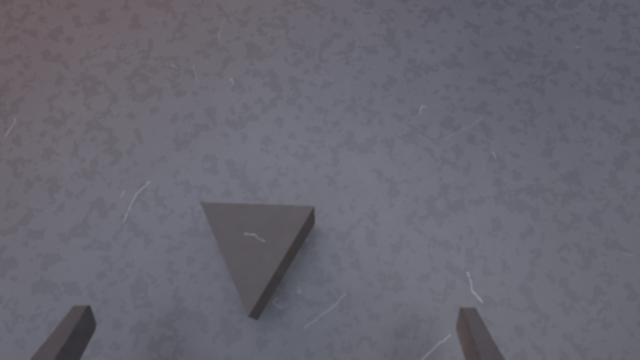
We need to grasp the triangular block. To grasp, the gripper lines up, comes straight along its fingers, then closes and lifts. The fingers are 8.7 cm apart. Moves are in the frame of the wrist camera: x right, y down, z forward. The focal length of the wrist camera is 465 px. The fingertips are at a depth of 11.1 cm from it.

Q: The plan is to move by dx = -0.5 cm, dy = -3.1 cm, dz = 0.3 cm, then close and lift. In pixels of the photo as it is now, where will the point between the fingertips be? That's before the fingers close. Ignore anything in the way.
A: (257, 184)

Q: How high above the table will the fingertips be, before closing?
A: 3.6 cm

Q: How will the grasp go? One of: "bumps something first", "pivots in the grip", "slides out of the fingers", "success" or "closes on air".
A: closes on air

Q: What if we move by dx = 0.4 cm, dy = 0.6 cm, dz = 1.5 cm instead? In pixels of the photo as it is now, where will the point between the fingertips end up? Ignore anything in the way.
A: (295, 323)

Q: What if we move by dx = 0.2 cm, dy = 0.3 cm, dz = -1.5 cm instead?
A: (277, 351)

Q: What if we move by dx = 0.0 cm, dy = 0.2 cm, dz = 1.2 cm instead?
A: (280, 309)

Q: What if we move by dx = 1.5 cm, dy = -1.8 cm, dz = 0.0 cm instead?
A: (338, 238)

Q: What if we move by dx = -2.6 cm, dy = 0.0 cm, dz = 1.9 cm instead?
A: (190, 297)

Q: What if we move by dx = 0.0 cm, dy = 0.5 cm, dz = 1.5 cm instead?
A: (281, 318)
